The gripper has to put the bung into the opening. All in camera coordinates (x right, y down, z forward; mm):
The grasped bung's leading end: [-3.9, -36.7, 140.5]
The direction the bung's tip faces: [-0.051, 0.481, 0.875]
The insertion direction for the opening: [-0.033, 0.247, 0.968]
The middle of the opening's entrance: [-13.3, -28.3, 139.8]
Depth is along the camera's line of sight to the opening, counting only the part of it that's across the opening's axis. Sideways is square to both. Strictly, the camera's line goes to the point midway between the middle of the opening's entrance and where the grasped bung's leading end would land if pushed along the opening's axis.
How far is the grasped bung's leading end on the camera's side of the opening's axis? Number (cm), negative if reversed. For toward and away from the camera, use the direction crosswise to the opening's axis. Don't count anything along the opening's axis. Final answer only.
-0.8
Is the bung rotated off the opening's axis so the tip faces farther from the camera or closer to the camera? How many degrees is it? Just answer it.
Closer, 14 degrees
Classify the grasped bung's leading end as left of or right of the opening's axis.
Right
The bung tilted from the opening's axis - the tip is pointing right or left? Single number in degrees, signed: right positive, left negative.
-2
